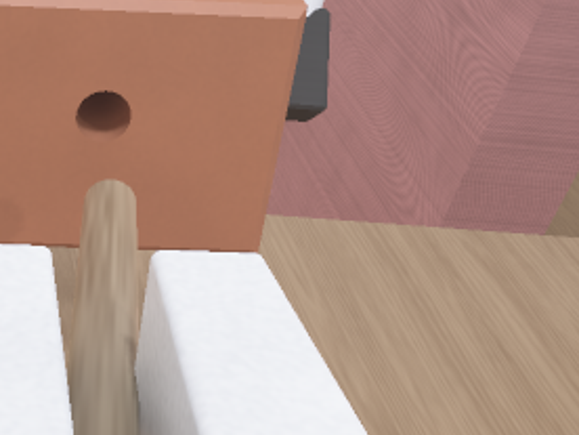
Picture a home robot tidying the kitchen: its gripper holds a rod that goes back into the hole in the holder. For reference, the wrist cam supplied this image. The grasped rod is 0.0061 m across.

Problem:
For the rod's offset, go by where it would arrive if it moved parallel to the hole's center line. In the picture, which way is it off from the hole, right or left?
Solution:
left
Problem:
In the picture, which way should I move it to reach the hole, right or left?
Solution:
right
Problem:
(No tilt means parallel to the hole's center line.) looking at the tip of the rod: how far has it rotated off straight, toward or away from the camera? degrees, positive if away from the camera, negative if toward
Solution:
+7.8°
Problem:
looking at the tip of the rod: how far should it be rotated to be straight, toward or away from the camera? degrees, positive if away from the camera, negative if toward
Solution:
-7.8°
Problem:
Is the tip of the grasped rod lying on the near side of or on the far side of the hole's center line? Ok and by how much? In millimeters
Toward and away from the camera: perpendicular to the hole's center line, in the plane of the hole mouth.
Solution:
Far side, 5.3 mm
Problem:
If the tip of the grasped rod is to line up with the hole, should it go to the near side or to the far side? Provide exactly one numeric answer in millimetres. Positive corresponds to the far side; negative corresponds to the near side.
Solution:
-5.3
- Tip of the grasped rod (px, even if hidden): [110, 202]
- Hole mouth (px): [103, 116]
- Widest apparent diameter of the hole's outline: 56 px
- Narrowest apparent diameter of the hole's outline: 50 px
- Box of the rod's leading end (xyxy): [87, 181, 132, 223]
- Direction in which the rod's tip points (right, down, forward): [0.11, -0.42, 0.90]
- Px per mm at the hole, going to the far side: 7.4
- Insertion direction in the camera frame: [-0.02, -0.51, 0.86]
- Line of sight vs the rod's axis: 22.1°
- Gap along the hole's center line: 12.1 mm
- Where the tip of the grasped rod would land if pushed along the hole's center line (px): [99, 157]
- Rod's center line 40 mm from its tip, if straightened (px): [161, 424]
